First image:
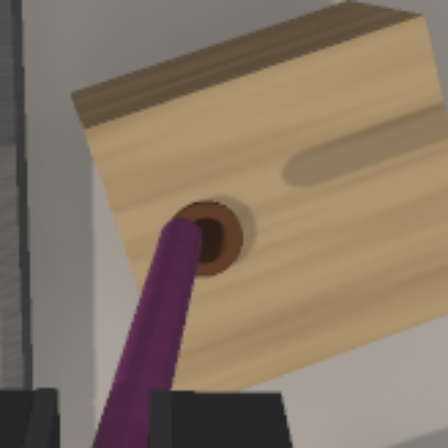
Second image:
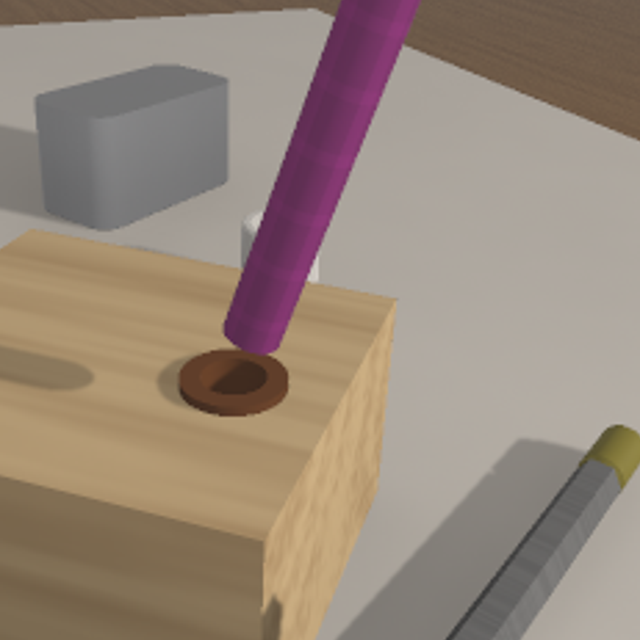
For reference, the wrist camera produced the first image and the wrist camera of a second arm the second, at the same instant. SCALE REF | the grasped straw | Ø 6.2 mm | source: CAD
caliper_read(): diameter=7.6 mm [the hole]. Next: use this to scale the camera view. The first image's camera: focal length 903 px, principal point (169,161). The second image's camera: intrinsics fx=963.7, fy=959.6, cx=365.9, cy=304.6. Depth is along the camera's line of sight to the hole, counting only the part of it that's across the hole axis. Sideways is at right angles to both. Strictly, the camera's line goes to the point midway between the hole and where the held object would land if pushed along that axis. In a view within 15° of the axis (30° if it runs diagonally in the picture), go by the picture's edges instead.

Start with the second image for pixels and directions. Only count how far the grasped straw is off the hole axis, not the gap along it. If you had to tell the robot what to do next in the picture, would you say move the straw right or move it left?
I'd say move it left.
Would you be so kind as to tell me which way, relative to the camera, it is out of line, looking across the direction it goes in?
Toward the camera
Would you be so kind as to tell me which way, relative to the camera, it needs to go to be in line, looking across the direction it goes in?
Away from the camera
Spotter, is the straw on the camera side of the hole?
Yes
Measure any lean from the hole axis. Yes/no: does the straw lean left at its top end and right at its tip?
no
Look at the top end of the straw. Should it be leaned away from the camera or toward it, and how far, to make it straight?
Away from the camera, 7 degrees
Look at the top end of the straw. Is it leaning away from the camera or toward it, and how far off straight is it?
Toward the camera, 7 degrees
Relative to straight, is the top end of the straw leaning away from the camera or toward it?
It leans 7 degrees toward the camera.
